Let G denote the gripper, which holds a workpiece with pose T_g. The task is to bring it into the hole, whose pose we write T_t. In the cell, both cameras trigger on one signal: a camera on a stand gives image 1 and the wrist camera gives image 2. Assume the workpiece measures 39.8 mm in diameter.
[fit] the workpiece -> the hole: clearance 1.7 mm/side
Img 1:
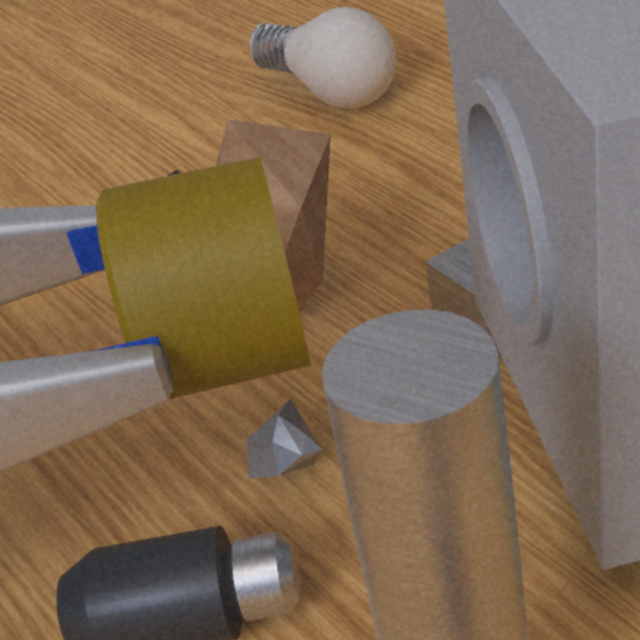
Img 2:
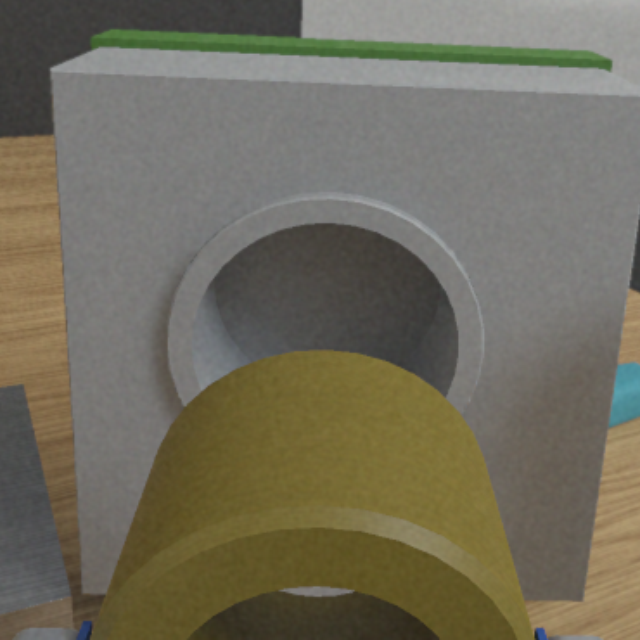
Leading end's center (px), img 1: (285, 262)
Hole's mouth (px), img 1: (498, 216)
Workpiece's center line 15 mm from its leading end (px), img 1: (206, 280)
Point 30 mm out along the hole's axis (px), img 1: (346, 249)
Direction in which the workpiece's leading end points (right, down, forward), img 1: [0.96, -0.24, 0.15]
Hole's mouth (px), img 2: (326, 350)
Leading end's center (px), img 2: (320, 504)
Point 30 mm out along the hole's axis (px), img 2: (322, 451)
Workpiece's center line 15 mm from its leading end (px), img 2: (317, 594)
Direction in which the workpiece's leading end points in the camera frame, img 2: [-0.03, -0.30, 0.95]
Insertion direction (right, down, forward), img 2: [-0.03, -0.30, 0.95]
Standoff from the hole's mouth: 42 mm
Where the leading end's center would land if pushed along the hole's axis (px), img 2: (325, 349)
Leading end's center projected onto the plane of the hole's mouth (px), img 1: (498, 215)
